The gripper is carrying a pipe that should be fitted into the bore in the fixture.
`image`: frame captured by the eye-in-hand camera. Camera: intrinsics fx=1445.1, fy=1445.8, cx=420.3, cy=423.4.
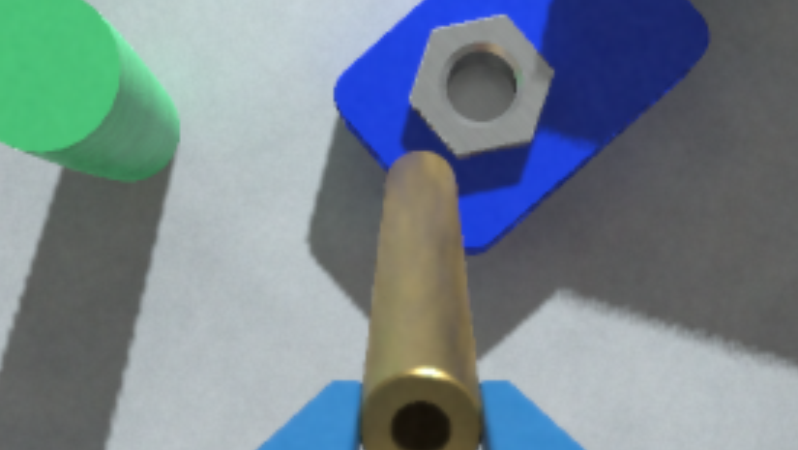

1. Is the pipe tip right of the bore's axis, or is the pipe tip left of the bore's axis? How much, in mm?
Left, 11 mm

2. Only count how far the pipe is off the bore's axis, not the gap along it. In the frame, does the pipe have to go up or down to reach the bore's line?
It has to go up in the frame.

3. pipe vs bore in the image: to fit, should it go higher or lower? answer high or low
high

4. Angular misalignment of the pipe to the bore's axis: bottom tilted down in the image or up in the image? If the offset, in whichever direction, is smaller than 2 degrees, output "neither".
Up

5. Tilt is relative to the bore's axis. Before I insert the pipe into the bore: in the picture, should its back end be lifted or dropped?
Lifted

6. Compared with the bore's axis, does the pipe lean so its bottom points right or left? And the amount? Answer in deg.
Left, 1 degree

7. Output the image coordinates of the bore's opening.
(481, 85)

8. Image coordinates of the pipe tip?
(420, 186)

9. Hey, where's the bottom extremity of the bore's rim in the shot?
(481, 120)

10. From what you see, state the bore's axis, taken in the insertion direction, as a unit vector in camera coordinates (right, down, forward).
[0.03, -0.05, 1.00]

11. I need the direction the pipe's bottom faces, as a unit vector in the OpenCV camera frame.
[0.00, -0.36, 0.93]

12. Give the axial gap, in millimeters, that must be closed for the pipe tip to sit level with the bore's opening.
Can't tell exactly when looking along the axis: about 1 to 30 mm. A side view would settle it.

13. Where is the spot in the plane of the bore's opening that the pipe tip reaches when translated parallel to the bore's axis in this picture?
(422, 195)
